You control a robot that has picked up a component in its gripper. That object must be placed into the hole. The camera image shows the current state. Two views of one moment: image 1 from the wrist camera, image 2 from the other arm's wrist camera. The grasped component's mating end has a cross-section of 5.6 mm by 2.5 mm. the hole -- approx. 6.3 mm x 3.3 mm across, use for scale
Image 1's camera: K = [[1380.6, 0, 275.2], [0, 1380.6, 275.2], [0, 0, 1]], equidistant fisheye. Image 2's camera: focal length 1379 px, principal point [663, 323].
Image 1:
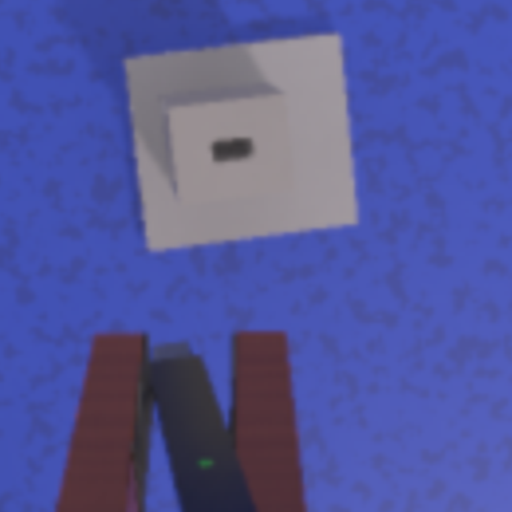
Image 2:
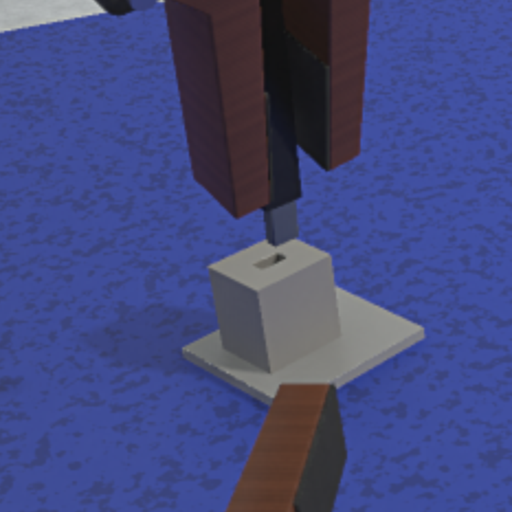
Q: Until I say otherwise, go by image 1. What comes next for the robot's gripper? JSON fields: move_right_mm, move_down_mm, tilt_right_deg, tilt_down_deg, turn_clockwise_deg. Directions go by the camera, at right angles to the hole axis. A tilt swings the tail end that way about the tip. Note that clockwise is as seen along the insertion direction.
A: {"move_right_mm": 11.4, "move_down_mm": -26.5, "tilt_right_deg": -1, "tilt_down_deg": -2, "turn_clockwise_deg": 0}
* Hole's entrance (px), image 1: [232, 149]
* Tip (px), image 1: [170, 350]
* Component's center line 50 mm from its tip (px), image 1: [211, 491]
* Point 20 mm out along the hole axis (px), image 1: [248, 169]
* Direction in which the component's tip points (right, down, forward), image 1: [-0.16, -0.26, 0.95]
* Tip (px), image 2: [283, 239]
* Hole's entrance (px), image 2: [269, 260]
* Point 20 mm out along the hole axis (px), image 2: [255, 170]
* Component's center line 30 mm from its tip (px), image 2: [265, 81]
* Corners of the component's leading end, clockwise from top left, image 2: [265, 242], [291, 231], [300, 236], [275, 247]
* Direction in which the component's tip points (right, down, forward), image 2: [-0.05, 0.84, 0.54]
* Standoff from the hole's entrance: 19.3 mm
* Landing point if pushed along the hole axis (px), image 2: [297, 331]
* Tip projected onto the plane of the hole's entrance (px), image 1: [162, 316]
